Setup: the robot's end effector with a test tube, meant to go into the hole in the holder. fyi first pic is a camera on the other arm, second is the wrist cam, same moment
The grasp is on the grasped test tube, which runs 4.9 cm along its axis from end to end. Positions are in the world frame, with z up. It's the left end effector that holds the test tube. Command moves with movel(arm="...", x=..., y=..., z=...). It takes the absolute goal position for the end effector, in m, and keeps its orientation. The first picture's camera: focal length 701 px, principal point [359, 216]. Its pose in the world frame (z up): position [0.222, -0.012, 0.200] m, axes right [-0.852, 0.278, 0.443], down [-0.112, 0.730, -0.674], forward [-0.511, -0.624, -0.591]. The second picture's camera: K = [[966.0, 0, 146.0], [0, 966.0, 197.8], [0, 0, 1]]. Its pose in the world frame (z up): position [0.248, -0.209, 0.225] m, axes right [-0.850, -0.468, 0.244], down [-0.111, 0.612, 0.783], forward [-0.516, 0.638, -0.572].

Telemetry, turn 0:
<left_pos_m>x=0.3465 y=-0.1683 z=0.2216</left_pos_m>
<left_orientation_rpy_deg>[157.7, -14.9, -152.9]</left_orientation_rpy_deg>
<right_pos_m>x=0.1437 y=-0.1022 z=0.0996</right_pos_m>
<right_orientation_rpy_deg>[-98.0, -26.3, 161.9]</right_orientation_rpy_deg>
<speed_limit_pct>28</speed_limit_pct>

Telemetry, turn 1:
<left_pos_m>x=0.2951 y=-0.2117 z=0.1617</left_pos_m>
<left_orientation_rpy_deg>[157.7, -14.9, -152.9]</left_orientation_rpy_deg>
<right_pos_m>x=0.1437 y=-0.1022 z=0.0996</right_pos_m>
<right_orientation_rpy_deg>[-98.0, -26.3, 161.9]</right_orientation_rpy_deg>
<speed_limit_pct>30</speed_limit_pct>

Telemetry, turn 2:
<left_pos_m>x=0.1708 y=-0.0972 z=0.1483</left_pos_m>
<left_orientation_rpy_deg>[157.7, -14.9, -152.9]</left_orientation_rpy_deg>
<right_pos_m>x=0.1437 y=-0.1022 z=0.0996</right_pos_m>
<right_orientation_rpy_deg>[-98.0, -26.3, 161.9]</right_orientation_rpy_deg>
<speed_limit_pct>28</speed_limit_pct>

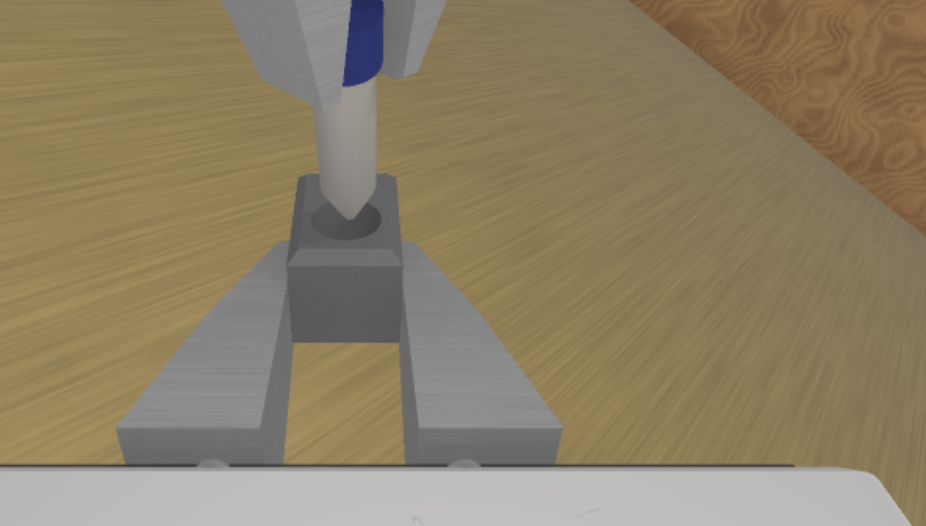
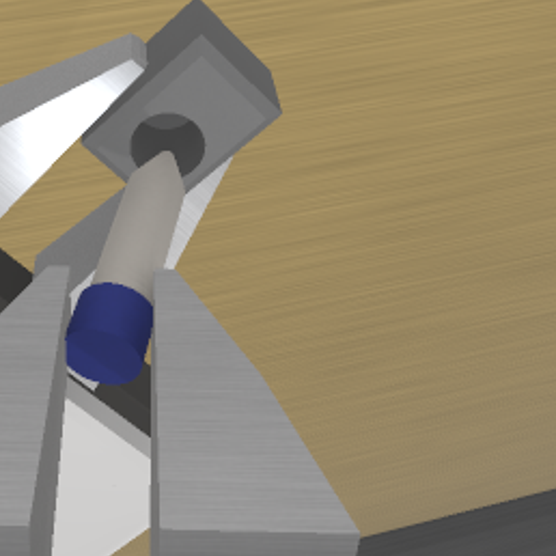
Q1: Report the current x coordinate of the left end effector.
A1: 0.1708 m
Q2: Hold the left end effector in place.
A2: movel(arm="left", x=0.1708, y=-0.0972, z=0.1483)
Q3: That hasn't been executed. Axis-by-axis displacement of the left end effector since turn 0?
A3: x=-0.1757 y=0.0711 z=-0.0733
